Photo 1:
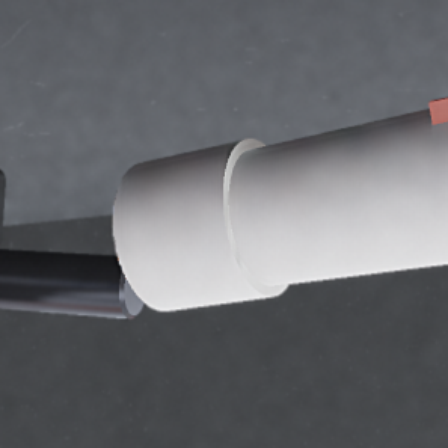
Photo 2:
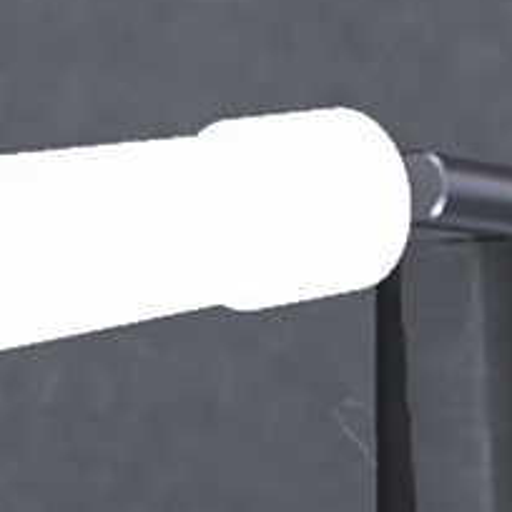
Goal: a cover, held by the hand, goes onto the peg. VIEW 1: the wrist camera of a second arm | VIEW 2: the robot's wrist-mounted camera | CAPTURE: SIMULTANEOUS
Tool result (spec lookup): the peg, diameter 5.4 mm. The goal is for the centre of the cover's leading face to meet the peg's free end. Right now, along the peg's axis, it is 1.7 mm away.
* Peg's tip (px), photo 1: [135, 288]
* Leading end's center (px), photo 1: [154, 236]
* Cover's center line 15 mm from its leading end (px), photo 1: [315, 208]
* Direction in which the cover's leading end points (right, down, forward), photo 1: [-0.85, 0.10, 0.52]
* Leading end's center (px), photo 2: [346, 199]
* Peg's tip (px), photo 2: [412, 187]
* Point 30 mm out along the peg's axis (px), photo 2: [119, 140]
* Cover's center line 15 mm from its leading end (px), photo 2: [182, 224]
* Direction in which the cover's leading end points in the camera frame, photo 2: [0.74, -0.19, 0.64]
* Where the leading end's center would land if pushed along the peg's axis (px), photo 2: [360, 201]
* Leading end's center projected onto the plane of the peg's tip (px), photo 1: [135, 236]
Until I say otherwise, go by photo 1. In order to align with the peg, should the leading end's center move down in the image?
Yes
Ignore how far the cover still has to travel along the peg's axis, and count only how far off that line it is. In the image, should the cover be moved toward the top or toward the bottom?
Bottom
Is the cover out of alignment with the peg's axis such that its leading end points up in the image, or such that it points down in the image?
Down
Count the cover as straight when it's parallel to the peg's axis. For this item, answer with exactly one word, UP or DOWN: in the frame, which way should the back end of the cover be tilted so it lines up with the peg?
DOWN
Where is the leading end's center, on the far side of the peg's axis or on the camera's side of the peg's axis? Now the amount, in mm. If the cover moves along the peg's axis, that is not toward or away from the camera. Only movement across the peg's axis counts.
1 mm to the camera's side
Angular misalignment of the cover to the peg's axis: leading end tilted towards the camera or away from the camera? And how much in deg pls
10° away
